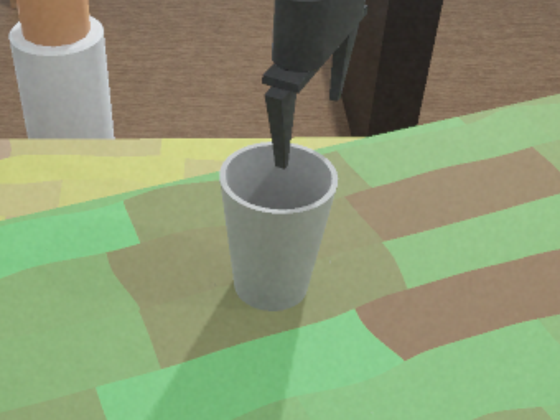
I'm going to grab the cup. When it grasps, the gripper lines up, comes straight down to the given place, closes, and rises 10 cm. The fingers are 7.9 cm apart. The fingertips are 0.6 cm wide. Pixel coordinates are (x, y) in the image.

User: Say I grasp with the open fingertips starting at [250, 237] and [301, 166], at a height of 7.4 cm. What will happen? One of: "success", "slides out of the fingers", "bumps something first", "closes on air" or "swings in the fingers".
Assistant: success
